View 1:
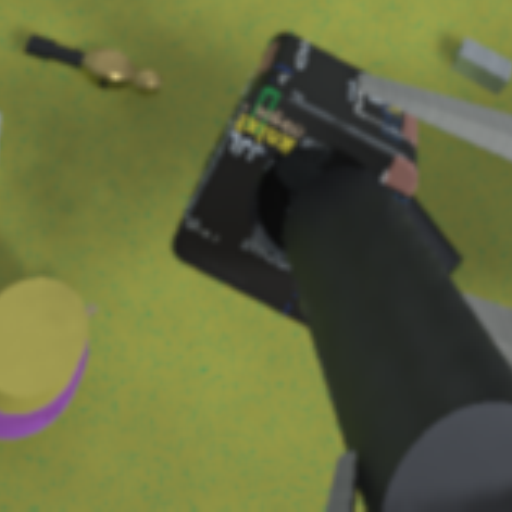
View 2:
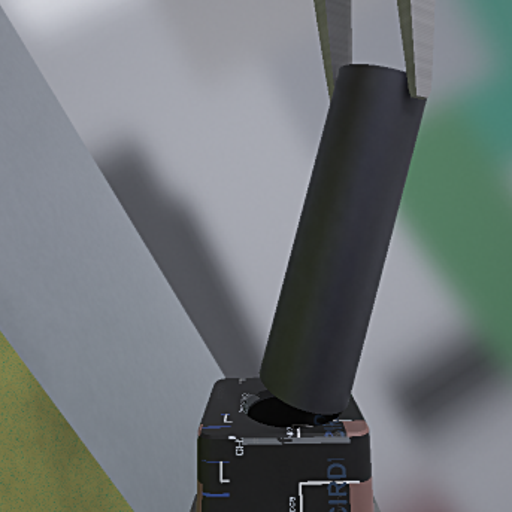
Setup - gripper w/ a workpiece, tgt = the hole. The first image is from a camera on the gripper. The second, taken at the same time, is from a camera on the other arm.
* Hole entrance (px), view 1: [313, 207]
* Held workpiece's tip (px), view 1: [342, 230]
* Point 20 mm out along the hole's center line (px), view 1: [303, 261]
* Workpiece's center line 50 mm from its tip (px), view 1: [398, 345]
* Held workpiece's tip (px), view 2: [303, 384]
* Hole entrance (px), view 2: [293, 405]
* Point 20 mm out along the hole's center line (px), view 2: [291, 335]
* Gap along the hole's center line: 7.9 mm
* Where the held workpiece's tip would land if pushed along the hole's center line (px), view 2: [304, 414]
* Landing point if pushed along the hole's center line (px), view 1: [345, 210]

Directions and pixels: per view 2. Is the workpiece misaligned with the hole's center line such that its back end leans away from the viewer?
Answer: No

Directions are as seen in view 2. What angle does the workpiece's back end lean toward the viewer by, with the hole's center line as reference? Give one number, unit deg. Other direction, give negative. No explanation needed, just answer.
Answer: +8.0

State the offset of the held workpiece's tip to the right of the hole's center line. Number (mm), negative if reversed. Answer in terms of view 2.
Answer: +3.3

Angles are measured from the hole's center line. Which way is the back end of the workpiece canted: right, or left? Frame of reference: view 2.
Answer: It's canted right.

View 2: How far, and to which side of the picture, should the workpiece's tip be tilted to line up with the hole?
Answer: 16.3° to the right

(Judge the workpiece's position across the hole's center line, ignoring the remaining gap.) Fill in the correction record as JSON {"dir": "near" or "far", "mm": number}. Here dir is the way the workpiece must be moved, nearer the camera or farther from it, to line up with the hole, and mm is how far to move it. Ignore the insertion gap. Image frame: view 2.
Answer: {"dir": "far", "mm": 6.5}

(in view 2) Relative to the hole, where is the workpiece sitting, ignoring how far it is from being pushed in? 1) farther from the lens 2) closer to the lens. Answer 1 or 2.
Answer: 2
